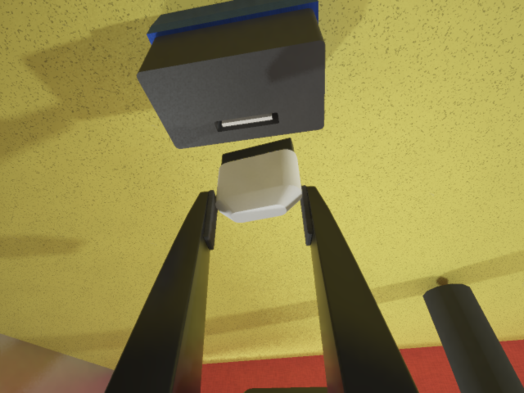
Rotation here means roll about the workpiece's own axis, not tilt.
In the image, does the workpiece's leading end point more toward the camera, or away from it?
away

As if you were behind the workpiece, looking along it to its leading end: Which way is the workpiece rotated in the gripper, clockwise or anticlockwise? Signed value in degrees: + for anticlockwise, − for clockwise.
14

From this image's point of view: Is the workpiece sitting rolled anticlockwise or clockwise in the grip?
anticlockwise

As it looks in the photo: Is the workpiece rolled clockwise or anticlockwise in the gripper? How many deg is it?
anticlockwise, 14°

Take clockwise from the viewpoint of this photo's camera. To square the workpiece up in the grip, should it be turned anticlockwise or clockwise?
clockwise
